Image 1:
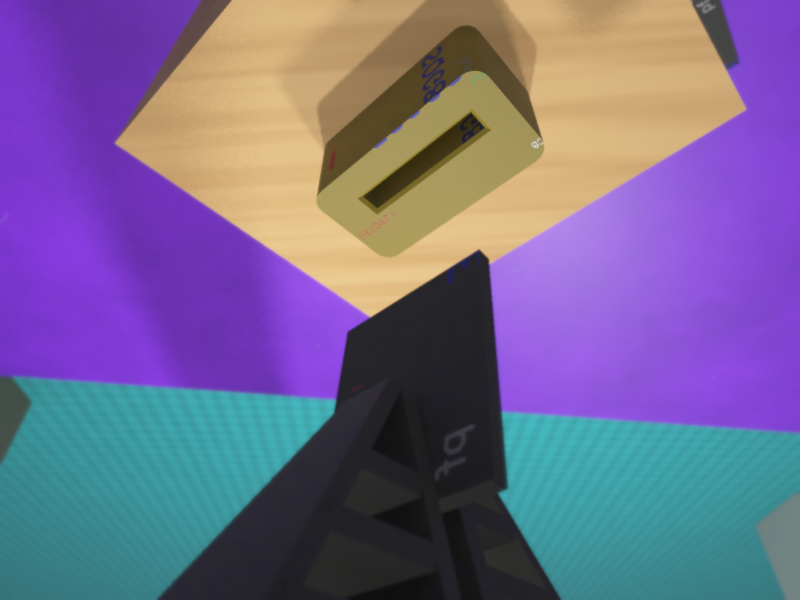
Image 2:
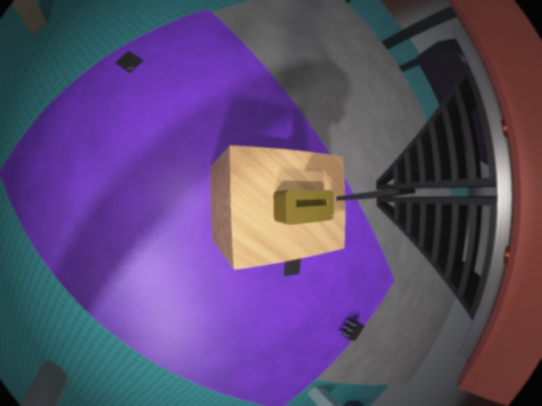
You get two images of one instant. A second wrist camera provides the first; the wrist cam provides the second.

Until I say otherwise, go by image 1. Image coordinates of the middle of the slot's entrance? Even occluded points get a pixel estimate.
[420, 165]
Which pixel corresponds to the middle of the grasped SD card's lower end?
[413, 296]
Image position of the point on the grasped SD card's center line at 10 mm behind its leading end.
[410, 351]
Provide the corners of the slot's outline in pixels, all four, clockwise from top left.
[362, 198], [471, 114], [485, 129], [377, 210]
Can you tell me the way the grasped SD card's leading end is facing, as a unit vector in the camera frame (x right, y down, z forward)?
[0.06, -0.69, 0.72]
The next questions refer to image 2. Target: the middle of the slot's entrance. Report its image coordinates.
[313, 202]
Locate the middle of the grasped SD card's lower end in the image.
[351, 198]
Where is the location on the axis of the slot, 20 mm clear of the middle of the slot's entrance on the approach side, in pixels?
[333, 203]
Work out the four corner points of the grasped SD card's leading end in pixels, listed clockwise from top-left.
[335, 196], [365, 195], [365, 199], [336, 200]
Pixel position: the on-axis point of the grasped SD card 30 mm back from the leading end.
[401, 191]
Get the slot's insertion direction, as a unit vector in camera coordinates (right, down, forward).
[-0.39, -0.01, 0.92]
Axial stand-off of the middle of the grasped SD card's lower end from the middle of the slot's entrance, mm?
34.3 mm
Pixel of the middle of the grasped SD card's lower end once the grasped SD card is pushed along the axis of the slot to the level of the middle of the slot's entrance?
[313, 197]
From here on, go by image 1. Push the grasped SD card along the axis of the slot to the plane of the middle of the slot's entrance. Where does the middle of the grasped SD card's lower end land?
[410, 154]
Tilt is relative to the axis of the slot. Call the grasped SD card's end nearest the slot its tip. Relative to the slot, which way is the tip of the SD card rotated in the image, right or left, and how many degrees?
Right, 3 degrees
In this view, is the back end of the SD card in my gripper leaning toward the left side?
Yes
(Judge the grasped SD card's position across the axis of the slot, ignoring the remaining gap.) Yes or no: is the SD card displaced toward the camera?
Yes
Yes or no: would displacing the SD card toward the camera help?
No
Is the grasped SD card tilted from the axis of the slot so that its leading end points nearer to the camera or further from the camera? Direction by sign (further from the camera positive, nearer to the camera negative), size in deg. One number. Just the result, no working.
4
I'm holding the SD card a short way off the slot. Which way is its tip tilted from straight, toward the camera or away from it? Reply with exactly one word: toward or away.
away
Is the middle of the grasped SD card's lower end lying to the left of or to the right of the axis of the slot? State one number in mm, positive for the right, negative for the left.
-1.8
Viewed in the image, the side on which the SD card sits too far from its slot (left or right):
Left
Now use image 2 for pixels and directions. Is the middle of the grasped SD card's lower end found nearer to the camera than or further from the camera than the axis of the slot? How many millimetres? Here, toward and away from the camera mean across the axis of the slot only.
0.0 mm
